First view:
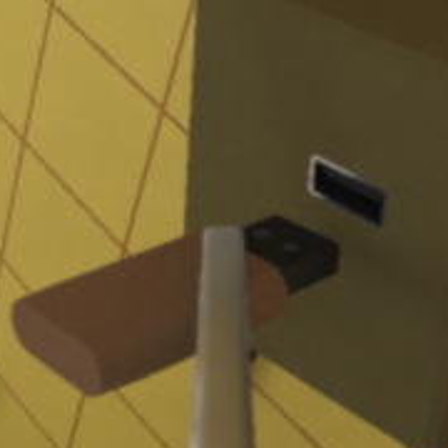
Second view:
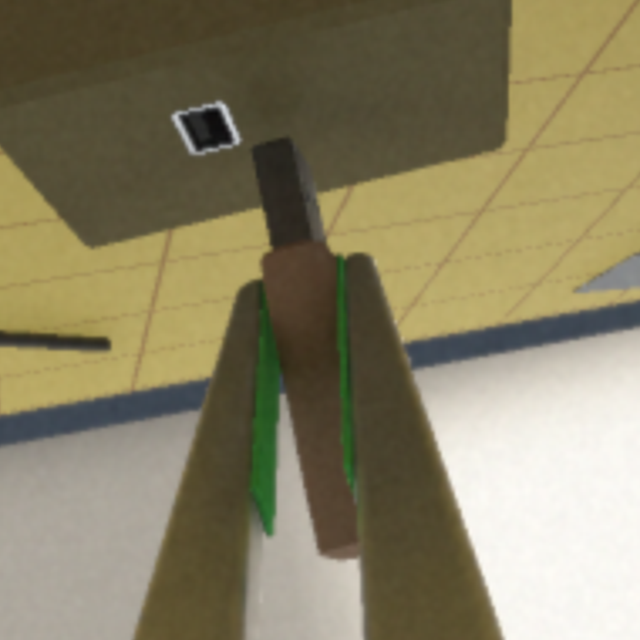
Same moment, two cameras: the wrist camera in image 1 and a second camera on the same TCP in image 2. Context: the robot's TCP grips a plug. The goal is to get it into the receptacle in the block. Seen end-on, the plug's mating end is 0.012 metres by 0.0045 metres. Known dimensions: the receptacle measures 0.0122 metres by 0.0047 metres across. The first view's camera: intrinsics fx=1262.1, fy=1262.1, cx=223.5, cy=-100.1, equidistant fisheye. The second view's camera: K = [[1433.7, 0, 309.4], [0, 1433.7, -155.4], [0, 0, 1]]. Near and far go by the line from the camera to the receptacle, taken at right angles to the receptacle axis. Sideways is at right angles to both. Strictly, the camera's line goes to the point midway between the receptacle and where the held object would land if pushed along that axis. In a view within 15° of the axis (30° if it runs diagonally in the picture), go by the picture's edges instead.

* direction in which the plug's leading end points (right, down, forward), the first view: [0.75, -0.14, 0.65]
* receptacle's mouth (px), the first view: [347, 191]
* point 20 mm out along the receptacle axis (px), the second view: [240, 308]
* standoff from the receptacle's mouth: 4.2 mm
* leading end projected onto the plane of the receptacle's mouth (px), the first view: [329, 232]
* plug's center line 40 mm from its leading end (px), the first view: [55, 347]
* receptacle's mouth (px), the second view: [207, 129]
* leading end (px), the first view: [307, 242]
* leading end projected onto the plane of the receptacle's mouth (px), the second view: [273, 120]
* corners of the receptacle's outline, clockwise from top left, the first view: [314, 158], [384, 193], [380, 225], [311, 189]
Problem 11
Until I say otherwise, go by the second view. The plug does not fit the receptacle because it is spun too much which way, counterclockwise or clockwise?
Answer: counterclockwise
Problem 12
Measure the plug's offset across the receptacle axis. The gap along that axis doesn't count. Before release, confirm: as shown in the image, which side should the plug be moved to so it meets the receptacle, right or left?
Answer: Left
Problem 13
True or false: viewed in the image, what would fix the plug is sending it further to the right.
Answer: False
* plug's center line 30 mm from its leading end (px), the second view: [341, 439]
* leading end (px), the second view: [281, 156]
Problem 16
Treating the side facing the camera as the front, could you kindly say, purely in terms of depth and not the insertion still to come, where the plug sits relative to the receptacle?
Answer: Behind it
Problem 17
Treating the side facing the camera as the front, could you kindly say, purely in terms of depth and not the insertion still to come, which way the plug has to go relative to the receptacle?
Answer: Toward the front
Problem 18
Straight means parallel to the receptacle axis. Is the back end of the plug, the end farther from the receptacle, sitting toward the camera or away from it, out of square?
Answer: Away from it
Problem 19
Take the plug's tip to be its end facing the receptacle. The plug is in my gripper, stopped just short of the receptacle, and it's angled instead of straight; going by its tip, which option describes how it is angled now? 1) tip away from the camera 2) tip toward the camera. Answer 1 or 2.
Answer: 2
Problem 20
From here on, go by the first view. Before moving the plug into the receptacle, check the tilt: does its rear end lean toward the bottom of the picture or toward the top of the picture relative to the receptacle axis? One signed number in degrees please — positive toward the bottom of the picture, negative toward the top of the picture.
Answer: -1
